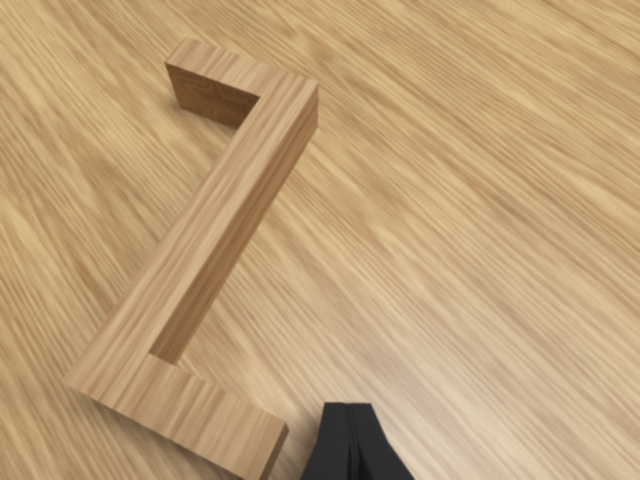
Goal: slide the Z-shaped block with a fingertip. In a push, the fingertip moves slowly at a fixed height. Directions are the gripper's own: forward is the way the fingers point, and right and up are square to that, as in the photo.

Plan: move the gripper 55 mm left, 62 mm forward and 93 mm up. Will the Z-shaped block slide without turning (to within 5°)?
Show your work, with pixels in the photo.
The push goes from [346, 439] to [208, 137].
In the photo, it goes mostly up.
The center of mass is at [219, 224].
The push's line passes right of the center of mass.
Pushing up, right of the center of mass, turns it counterclockwise.
Answer: No.

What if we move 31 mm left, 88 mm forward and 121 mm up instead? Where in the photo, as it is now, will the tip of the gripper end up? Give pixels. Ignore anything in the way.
[275, 81]
